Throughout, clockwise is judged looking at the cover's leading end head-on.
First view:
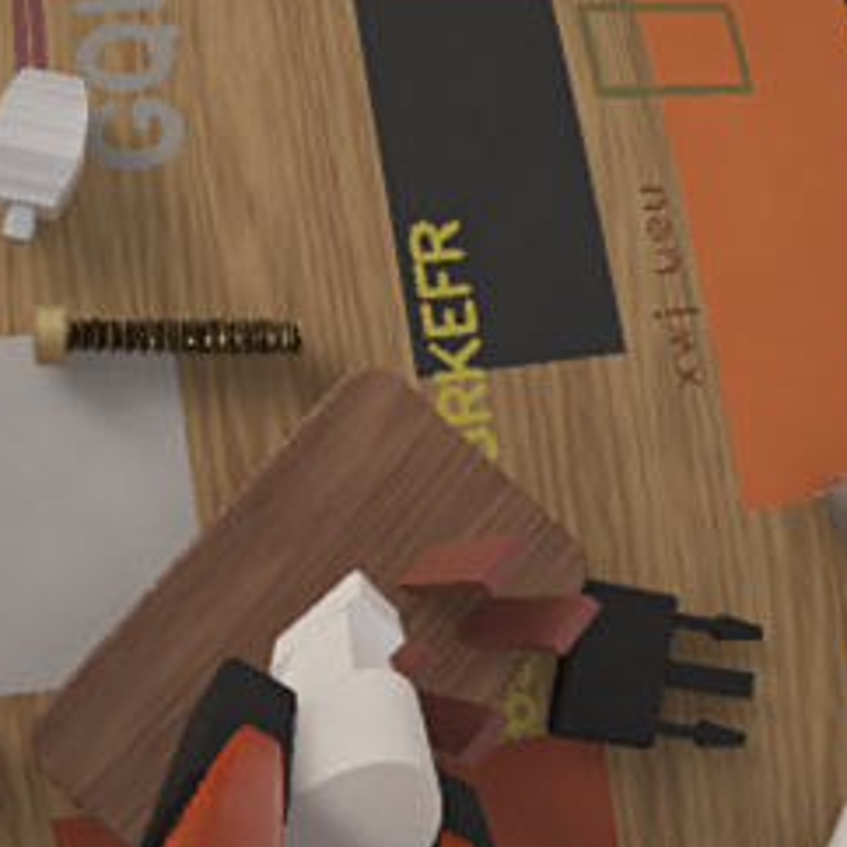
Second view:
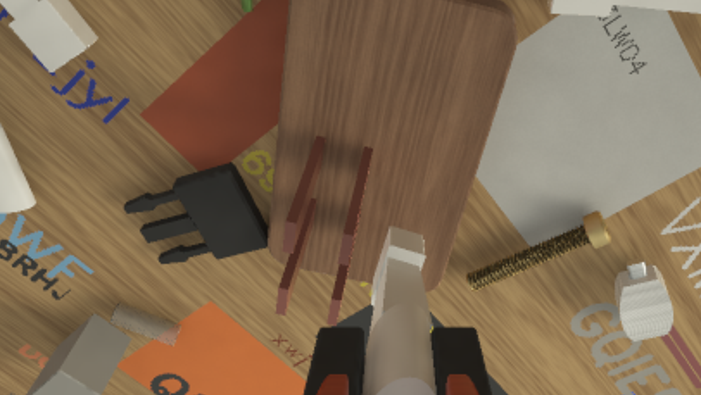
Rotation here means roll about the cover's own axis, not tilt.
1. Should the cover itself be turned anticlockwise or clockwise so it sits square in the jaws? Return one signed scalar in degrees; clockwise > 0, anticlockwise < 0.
17

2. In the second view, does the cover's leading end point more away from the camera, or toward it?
away

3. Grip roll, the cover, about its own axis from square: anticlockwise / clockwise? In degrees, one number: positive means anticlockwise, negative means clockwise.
17
